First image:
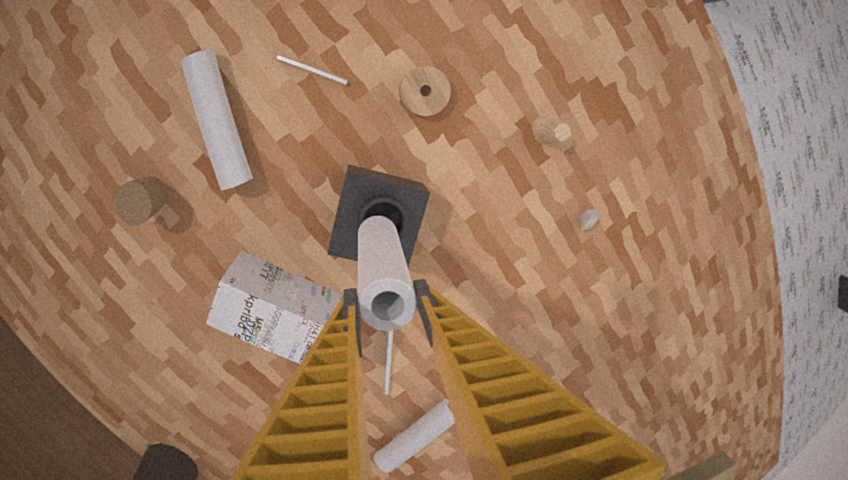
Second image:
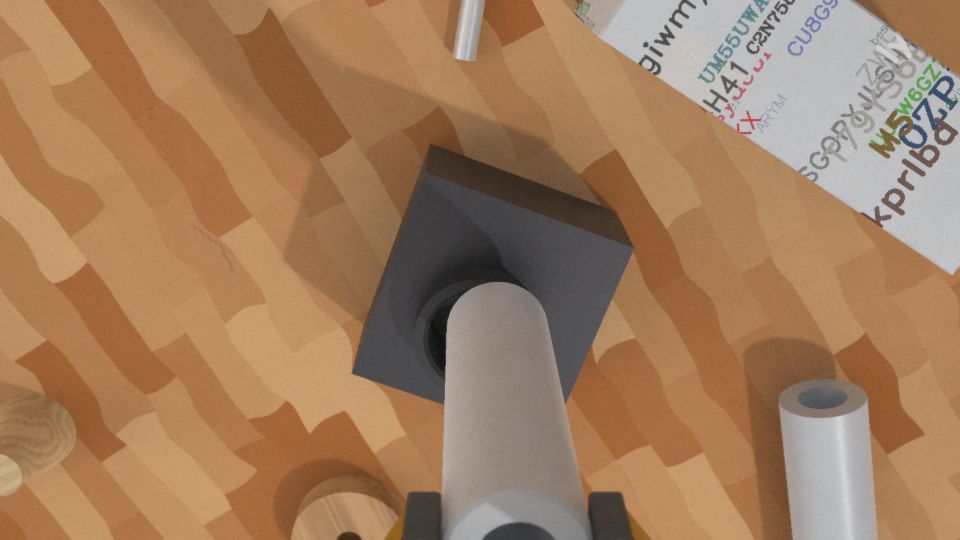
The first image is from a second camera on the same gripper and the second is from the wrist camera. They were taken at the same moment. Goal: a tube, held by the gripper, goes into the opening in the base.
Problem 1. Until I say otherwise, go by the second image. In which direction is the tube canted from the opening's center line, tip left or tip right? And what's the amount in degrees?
Left, 1°

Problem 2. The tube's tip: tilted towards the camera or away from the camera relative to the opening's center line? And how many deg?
0°

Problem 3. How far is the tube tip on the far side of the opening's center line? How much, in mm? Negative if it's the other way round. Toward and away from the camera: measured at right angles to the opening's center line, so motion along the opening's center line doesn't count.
-5.2

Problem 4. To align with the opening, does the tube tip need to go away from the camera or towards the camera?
Away
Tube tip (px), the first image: (377, 234)
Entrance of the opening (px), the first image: (383, 222)
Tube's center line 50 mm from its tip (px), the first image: (381, 265)
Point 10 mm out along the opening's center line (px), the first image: (384, 227)
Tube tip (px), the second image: (497, 329)
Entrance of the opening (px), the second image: (477, 340)
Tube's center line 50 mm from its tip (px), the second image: (506, 427)
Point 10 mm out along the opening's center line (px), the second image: (478, 356)
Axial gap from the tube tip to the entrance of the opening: 6.3 mm
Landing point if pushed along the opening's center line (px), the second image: (496, 319)
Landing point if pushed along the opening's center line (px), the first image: (377, 231)
